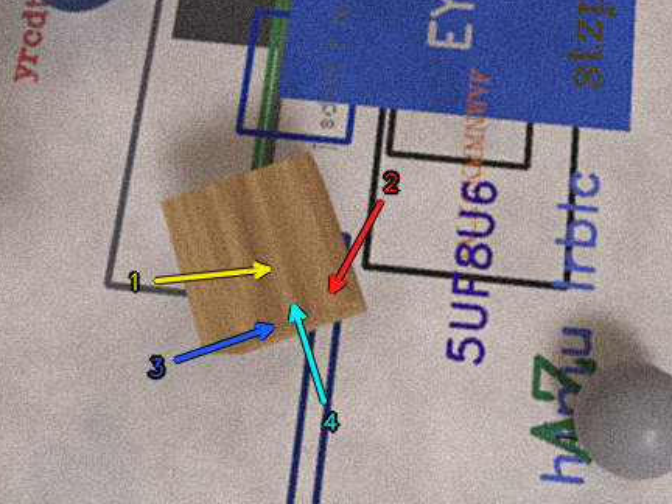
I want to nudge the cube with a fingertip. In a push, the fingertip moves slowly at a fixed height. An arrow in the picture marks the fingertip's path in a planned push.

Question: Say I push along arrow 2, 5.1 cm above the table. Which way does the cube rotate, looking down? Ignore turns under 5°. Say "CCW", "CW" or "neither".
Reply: CW
